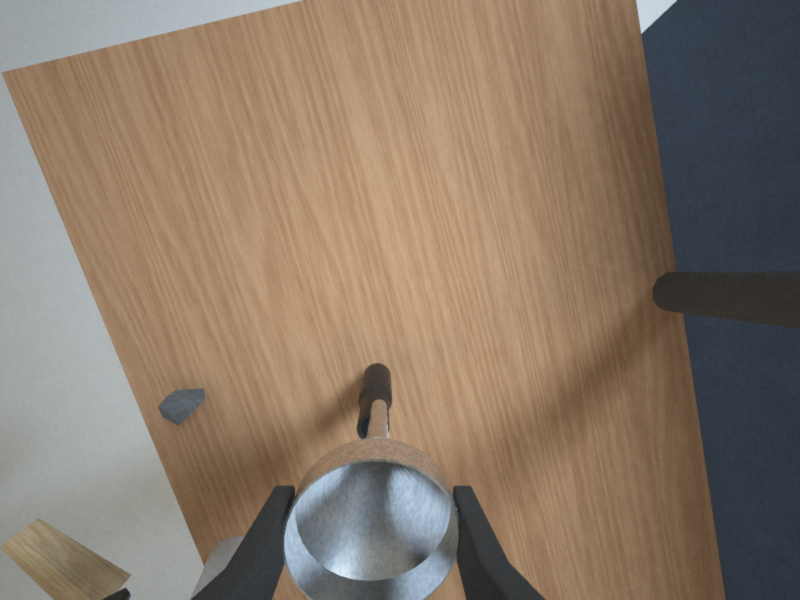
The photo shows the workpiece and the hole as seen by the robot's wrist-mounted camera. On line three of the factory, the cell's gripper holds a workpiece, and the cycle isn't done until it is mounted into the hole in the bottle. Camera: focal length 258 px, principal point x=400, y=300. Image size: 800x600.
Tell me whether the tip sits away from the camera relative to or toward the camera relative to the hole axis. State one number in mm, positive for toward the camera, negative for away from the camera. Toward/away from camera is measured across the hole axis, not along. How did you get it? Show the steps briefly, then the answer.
Tip at x=379, y=406, hole at x=373, y=428
Gap along the axis ≈ 1.7 mm
Pushed straight in, it lands at x=379, y=405
Its miss has a component of 23.3 px toward the camera
Scale that way ≈ 1.48 px/mm
Offset = 23.3 / 1.48 = 15.7 mm
So: 15.7

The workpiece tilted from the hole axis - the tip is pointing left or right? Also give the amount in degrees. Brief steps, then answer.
Tip at x=379, y=406
50 mm back along its center line: x=376, y=464
If it were straight, that would be at x=376, y=463
The difference has a component of 0.0 px right
At about 2.26 px/mm, that's 0.0 / 2.26 = 0.0 mm
Its back end leans asin(0.0 / 50) = 0° that way
So: 0°
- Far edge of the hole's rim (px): x=372, y=439
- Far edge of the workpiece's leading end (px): x=378, y=413
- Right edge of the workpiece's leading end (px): x=386, y=406
